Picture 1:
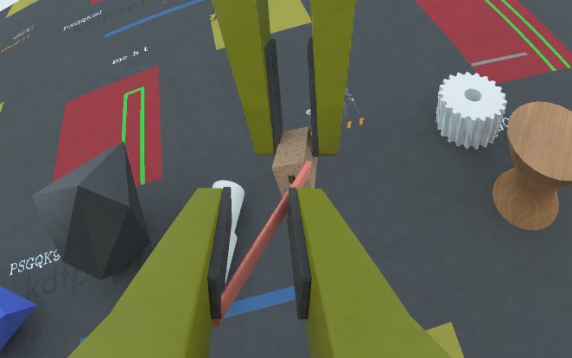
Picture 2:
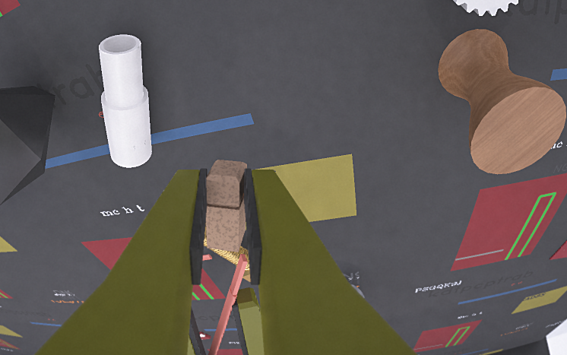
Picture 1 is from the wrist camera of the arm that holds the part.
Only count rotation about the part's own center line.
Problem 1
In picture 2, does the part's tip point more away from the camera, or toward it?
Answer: toward
